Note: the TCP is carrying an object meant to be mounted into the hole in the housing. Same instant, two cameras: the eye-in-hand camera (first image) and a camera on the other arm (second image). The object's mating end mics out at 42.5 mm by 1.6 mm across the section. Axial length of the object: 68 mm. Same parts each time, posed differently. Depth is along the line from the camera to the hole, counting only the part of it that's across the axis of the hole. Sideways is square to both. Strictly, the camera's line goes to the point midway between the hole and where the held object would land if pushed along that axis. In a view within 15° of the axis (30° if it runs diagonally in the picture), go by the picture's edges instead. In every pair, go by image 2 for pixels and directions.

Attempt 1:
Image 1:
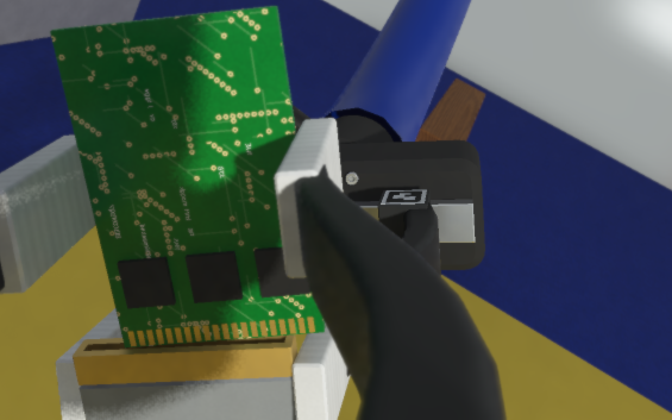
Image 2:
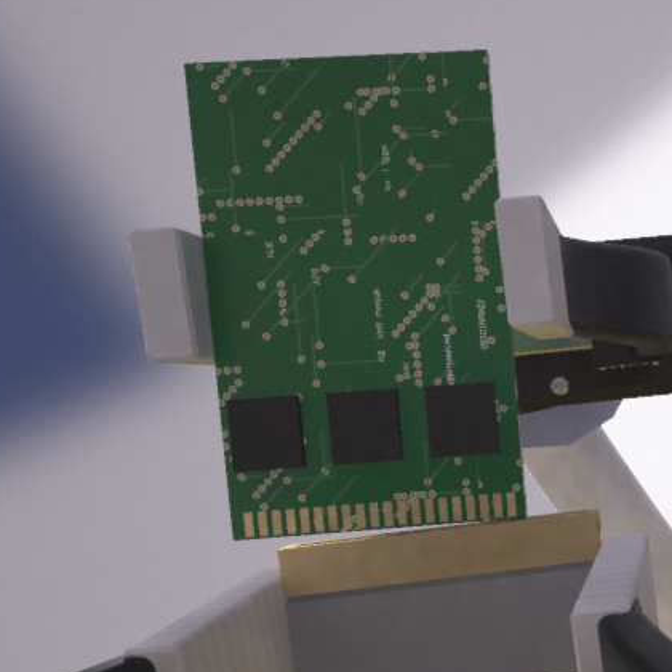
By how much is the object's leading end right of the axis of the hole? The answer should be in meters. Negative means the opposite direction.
-0.0084
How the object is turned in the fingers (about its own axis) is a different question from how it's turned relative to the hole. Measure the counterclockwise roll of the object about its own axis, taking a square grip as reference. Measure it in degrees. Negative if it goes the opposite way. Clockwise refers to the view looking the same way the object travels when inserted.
0
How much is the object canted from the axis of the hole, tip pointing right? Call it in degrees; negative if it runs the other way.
-2

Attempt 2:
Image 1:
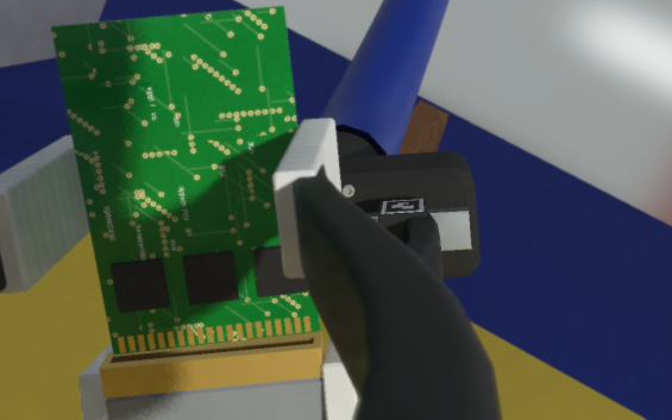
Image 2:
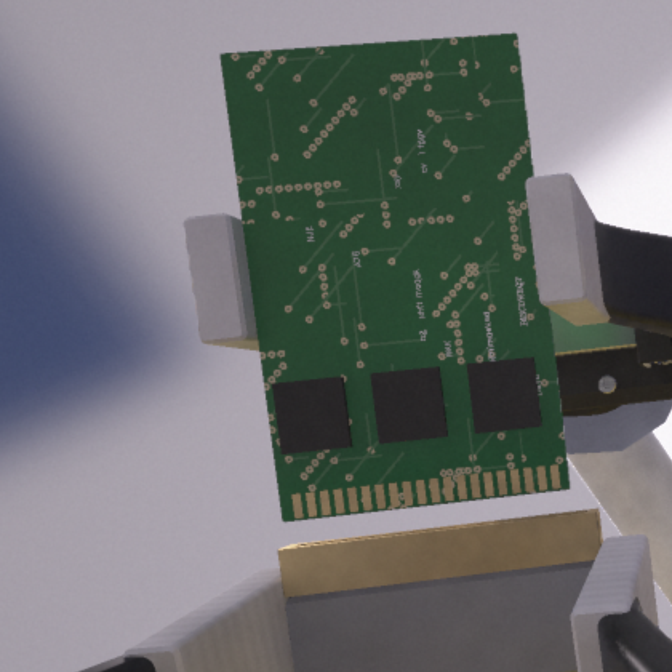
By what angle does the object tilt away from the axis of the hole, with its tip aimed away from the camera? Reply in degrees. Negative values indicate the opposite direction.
0
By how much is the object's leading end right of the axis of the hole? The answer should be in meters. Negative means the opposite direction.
-0.0015
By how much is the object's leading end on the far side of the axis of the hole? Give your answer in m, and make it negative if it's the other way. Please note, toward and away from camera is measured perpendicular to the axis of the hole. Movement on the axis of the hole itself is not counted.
0.0026
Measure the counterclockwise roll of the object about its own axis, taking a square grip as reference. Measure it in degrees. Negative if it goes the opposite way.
6
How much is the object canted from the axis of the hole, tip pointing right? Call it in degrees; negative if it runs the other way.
0

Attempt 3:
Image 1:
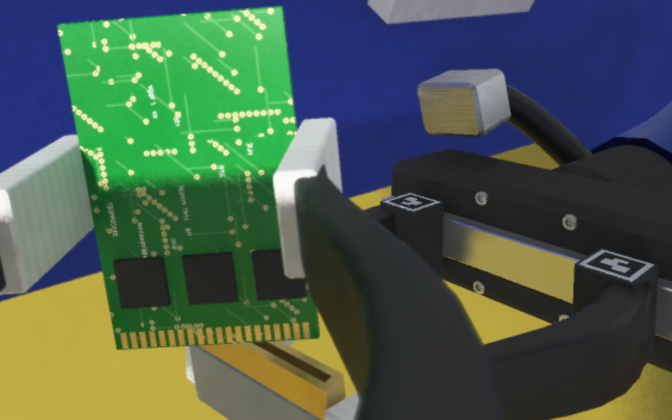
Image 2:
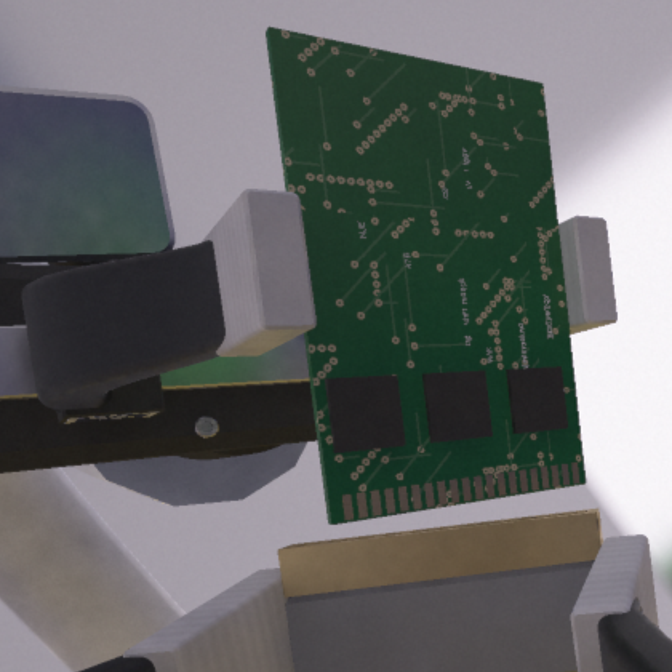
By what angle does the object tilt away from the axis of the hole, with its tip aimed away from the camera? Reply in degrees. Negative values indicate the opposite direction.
0
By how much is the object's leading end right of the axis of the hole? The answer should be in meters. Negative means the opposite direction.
0.0045
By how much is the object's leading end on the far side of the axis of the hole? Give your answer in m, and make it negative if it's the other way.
0.0063
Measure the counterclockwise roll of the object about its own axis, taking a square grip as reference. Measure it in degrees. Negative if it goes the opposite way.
0
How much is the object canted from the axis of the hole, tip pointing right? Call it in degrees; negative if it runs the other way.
-1

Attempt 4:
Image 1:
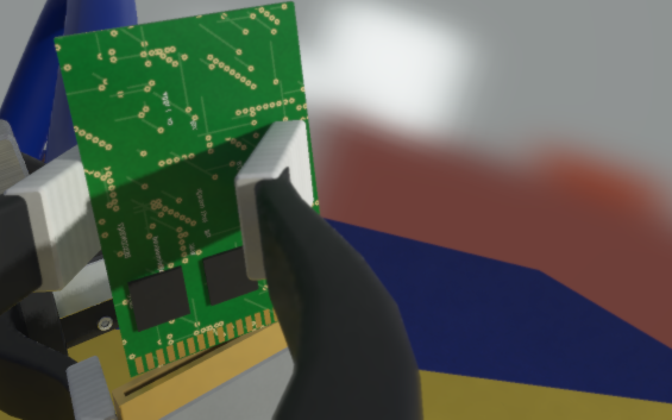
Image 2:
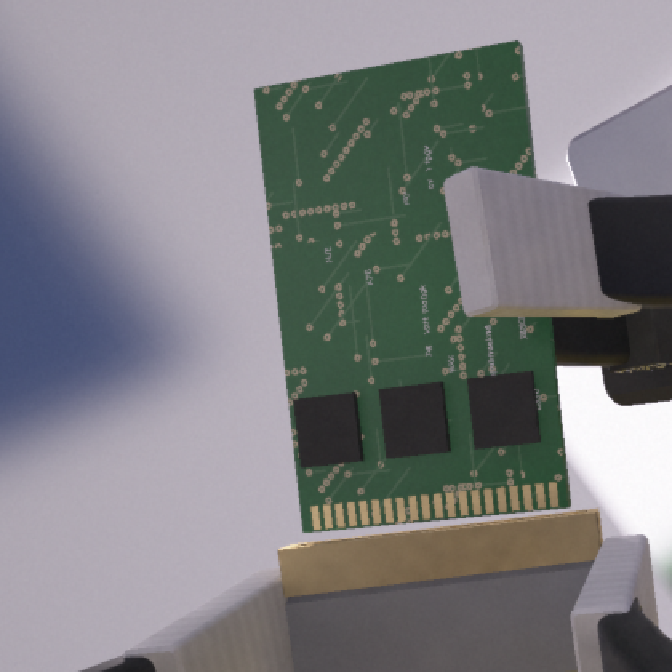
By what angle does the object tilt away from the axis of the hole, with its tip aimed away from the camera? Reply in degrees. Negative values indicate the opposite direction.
-2
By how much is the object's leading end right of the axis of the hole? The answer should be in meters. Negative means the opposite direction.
-0.0010
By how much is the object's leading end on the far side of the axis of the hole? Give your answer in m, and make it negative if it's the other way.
0.0020
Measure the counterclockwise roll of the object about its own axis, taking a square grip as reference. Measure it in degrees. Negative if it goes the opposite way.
28
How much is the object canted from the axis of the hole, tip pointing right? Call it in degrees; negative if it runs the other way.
-1

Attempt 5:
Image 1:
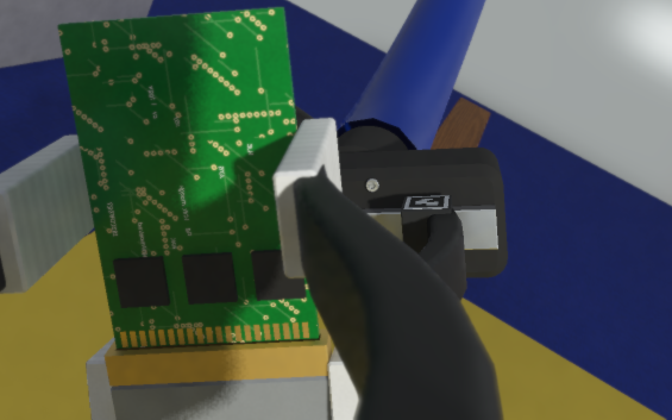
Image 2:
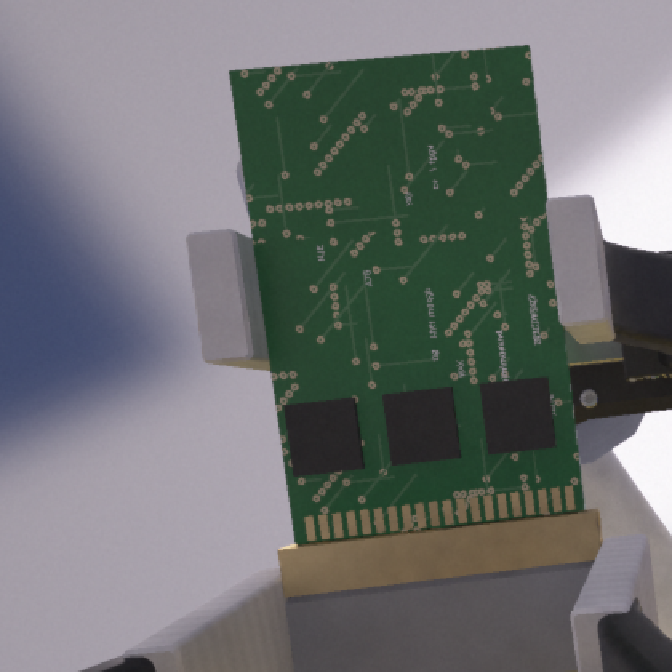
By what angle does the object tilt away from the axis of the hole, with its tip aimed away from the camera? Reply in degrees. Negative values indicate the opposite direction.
0
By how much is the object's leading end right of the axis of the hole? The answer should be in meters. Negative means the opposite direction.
0.0000
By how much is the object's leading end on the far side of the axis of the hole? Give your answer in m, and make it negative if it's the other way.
0.0000
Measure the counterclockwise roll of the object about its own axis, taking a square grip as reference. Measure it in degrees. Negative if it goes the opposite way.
0
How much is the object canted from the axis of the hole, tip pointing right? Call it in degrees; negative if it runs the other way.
0

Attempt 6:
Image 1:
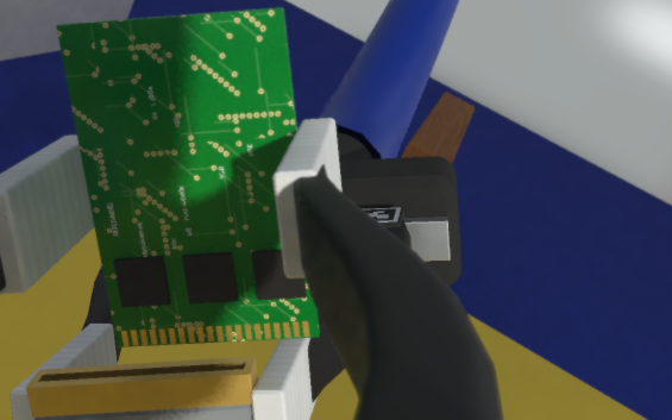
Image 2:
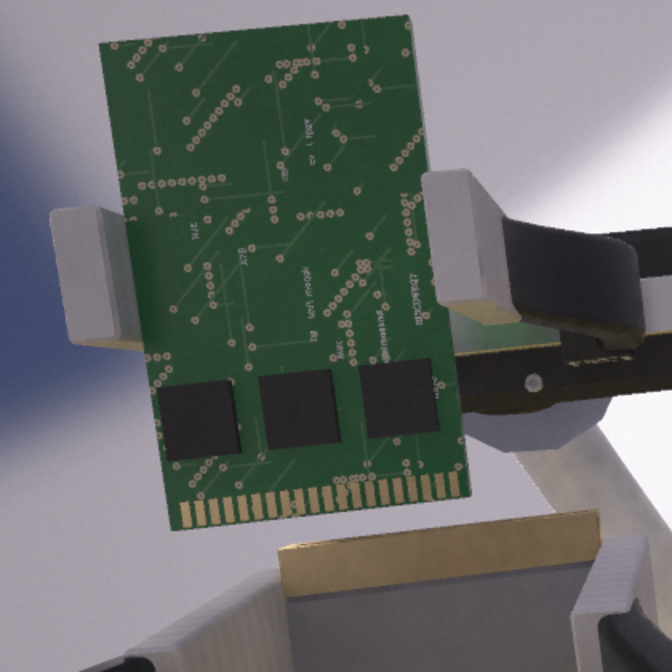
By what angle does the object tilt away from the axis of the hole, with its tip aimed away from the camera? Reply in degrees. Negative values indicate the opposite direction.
0
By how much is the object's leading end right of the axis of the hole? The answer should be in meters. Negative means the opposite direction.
-0.0159
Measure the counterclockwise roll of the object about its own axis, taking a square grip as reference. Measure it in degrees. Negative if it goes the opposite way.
0
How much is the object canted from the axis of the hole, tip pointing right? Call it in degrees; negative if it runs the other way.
0
